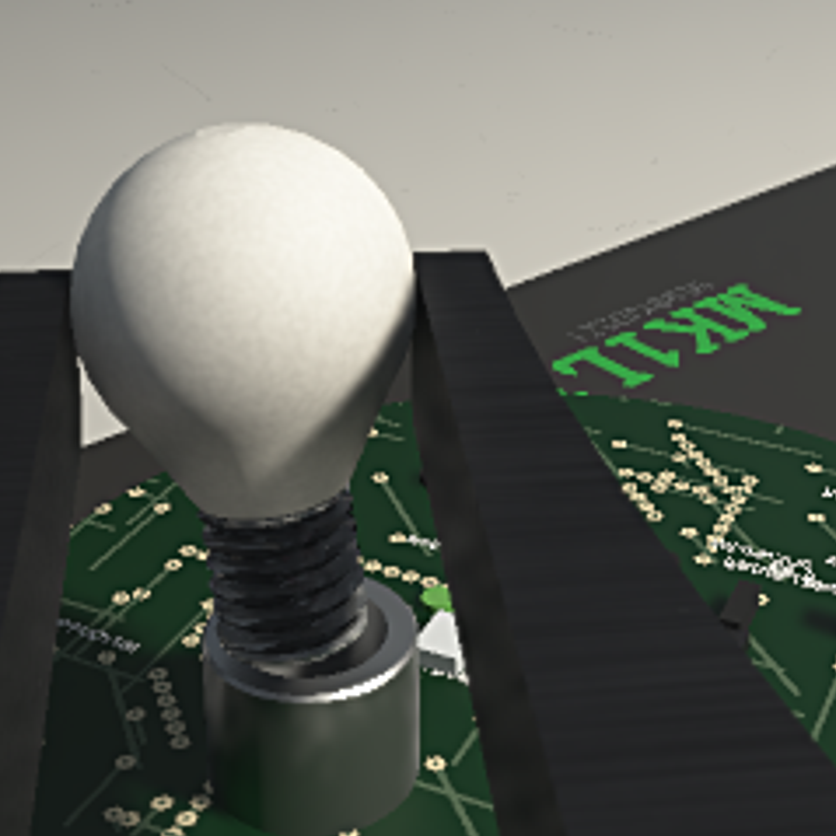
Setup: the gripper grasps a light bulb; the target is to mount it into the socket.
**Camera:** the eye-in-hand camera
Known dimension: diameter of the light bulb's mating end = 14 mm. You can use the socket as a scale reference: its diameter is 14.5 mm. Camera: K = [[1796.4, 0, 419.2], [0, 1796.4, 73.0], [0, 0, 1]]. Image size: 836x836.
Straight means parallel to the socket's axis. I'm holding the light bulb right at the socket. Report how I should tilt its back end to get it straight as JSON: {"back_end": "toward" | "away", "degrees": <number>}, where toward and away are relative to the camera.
{"back_end": "toward", "degrees": 8}

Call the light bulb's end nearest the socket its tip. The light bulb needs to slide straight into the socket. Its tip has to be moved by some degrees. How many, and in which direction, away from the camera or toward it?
8 degrees, away from the camera.

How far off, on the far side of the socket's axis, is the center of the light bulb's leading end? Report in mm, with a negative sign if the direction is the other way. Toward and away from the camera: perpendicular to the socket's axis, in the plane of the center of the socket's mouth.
-5.3

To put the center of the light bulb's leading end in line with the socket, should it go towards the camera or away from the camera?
Away

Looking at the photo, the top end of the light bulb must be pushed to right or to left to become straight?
right

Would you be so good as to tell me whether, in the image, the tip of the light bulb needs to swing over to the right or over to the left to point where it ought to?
It needs to swing 6° over to the left.
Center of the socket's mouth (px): (310, 629)
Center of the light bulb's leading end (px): (294, 630)
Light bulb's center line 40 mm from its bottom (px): (230, 201)
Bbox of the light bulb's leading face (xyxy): [220, 594, 368, 669]
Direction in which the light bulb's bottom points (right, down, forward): [0.12, 0.98, 0.18]
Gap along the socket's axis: 3.7 mm
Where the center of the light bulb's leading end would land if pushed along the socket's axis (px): (295, 665)
